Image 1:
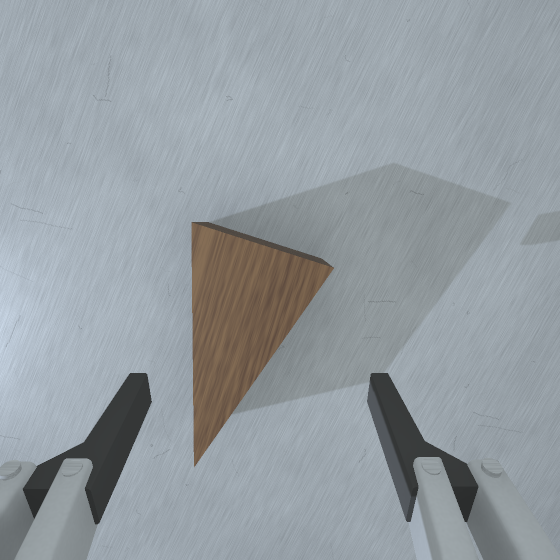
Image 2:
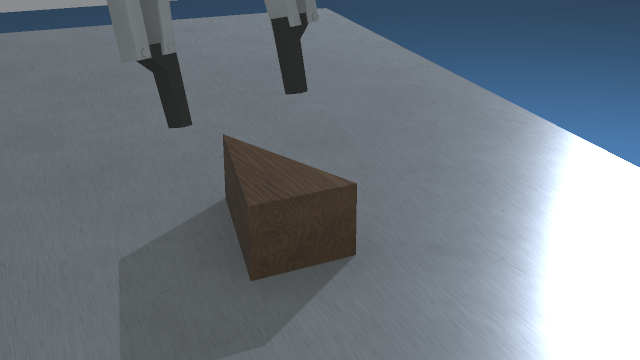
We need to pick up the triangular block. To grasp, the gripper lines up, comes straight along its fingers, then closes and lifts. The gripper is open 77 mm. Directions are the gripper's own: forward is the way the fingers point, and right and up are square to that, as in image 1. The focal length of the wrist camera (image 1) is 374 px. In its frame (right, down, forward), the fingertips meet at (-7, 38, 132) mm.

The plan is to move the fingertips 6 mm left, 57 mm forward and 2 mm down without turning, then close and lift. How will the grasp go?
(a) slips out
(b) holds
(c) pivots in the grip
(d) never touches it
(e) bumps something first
b
